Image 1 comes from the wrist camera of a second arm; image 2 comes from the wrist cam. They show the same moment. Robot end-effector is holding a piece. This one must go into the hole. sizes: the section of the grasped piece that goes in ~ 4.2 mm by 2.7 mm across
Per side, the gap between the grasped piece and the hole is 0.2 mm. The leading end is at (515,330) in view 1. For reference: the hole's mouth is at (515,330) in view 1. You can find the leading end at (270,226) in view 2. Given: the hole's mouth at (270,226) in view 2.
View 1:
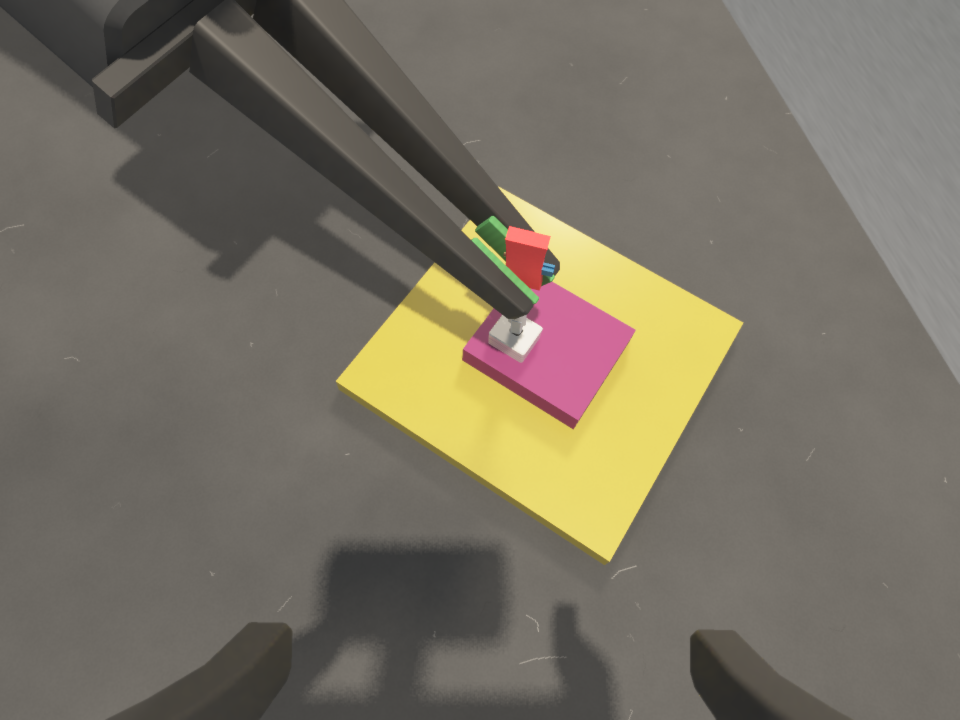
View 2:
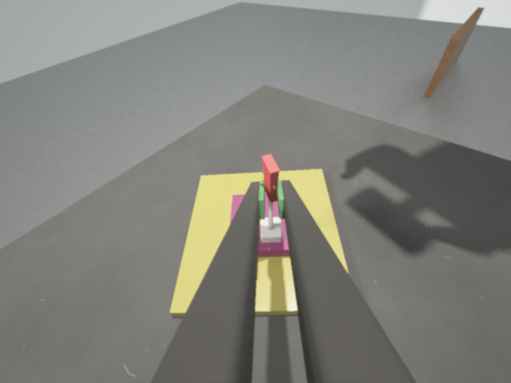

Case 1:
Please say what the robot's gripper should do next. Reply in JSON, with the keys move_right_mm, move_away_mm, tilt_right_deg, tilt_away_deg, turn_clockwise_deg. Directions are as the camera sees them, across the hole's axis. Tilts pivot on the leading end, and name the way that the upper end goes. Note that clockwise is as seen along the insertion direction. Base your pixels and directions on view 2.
{"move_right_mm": 0.0, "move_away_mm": 0.0, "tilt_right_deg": -2, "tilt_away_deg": 1, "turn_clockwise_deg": 18}
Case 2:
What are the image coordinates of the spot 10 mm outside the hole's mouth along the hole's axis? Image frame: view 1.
(518,316)
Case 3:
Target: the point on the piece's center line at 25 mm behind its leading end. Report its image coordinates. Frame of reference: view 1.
(520,294)
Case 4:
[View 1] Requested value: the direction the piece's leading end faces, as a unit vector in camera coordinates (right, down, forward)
[-0.01, 0.41, 0.91]
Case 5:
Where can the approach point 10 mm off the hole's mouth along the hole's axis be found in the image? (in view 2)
(270,218)
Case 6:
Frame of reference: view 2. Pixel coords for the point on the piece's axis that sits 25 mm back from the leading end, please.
(270,203)
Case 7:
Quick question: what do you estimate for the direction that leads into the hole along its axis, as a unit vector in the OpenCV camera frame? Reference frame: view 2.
[0.08, 0.66, 0.74]
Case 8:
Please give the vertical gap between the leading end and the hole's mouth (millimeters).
0.2
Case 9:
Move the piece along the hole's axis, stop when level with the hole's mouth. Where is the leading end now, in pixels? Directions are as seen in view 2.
(270,226)
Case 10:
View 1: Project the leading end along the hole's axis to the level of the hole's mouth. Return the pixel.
(515,330)
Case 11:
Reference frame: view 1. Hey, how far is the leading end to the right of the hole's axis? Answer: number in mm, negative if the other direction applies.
0.0
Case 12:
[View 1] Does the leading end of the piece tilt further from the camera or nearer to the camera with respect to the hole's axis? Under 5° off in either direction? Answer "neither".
neither
